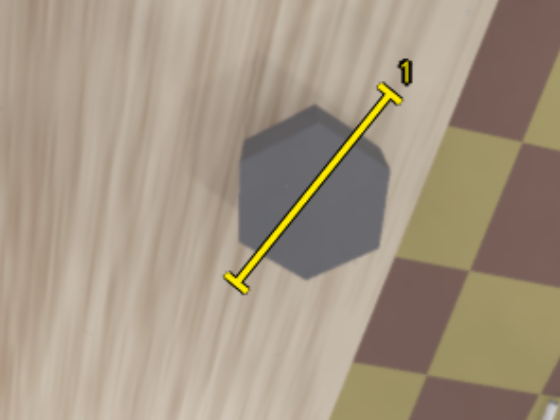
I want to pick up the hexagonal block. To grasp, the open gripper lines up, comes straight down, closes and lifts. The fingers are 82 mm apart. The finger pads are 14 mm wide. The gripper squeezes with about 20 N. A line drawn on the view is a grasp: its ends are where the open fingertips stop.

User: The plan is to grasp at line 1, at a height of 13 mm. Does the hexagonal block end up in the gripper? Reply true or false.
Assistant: true
